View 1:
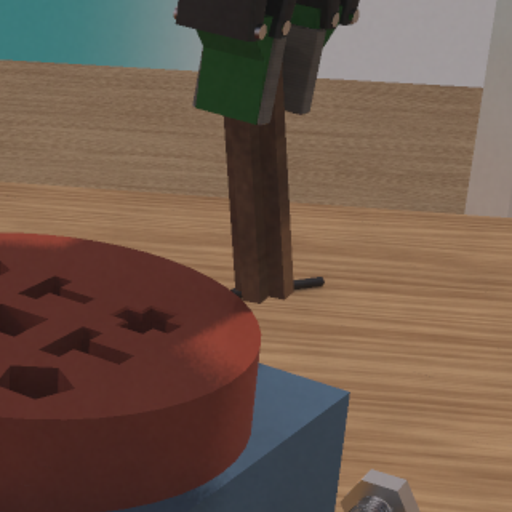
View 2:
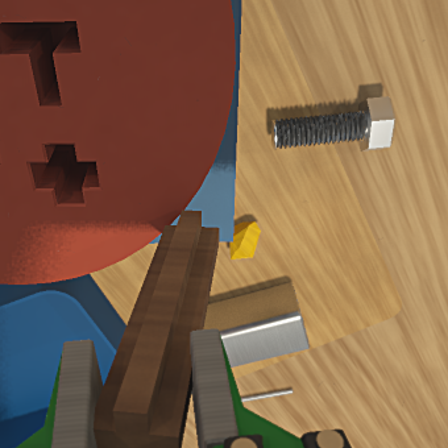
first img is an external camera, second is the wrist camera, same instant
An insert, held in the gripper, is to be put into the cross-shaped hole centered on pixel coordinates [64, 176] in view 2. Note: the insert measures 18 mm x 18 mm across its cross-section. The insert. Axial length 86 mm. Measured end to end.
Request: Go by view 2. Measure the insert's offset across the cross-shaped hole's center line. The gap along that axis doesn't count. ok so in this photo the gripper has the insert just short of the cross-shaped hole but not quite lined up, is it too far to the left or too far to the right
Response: too far to the right
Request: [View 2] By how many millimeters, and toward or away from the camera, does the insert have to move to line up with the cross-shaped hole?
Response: 10.9 mm toward the camera.
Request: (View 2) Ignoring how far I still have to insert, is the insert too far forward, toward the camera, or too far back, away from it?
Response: It's too far back.
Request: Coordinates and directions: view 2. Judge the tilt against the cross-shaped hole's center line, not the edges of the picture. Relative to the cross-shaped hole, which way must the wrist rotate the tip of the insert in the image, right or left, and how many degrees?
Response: Left, 9 degrees
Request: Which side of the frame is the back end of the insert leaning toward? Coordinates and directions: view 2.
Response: Left
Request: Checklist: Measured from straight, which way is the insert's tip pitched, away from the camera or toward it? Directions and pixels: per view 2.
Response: The tip is pitched 3° away from the camera.
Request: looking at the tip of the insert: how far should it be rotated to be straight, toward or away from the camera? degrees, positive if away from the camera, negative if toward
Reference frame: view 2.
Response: -3°
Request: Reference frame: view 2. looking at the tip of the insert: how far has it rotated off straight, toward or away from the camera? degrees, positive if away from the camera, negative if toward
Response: +3°
